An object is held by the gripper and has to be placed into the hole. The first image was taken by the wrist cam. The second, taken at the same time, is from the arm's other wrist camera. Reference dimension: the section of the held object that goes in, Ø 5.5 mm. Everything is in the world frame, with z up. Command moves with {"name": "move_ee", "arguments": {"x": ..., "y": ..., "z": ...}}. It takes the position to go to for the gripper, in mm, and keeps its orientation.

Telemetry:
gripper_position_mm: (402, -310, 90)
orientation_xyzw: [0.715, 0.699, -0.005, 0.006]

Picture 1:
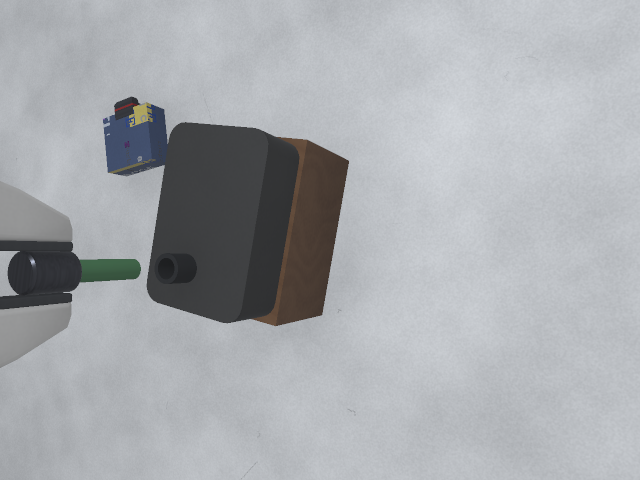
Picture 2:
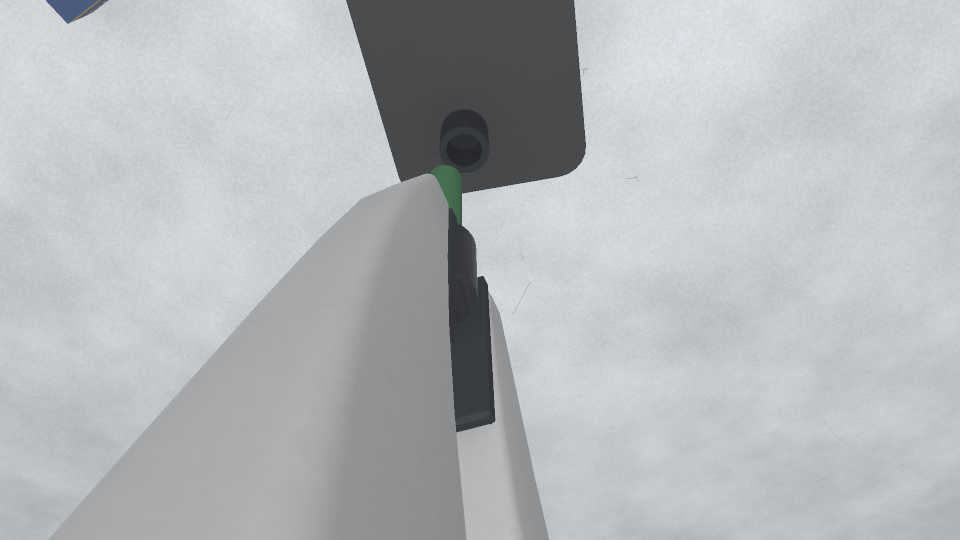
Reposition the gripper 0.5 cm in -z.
{"name": "move_ee", "arguments": {"x": 402, "y": -310, "z": 85}}
